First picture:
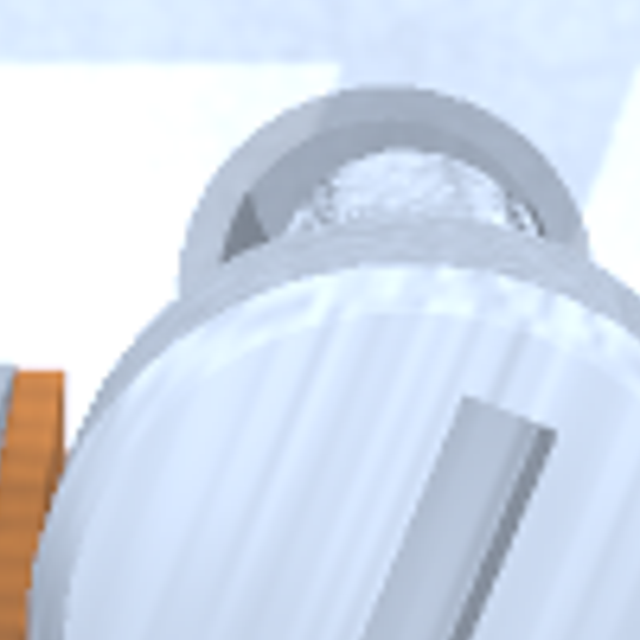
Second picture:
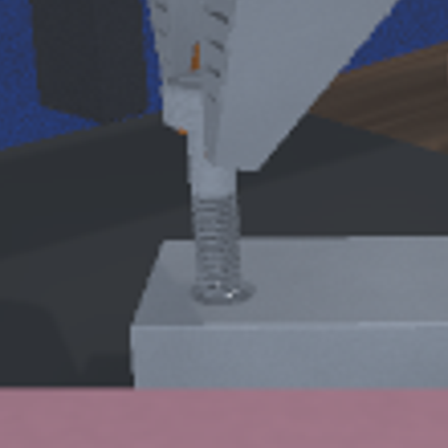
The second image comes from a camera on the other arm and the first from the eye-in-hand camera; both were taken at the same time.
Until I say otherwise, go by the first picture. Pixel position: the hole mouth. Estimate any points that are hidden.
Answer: [386, 293]
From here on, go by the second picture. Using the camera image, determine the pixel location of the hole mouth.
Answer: [222, 291]
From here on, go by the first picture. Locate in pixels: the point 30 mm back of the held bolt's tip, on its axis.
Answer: [409, 553]
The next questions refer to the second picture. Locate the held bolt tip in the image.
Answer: [220, 289]
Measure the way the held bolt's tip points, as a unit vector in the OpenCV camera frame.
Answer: [0.05, 0.96, 0.28]
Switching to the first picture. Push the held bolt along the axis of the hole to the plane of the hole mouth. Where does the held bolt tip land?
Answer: [409, 283]
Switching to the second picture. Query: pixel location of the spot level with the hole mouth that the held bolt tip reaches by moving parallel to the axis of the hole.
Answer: [220, 290]
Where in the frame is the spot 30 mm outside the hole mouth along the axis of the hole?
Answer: [212, 125]
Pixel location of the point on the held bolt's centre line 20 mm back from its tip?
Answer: [213, 180]
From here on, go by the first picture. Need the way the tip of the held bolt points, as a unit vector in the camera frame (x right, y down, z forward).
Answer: [0.00, -0.10, 1.00]
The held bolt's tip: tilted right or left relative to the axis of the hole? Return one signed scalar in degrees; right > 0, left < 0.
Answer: 0
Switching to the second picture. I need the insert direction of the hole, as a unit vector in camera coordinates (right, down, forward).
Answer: [0.05, 0.96, 0.28]
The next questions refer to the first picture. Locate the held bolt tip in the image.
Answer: [409, 284]
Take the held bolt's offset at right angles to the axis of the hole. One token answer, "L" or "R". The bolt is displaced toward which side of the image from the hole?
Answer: R
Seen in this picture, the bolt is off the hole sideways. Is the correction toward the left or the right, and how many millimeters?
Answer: Toward the left, 0.7 mm
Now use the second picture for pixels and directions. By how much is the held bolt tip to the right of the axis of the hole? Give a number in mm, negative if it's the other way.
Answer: -0.4
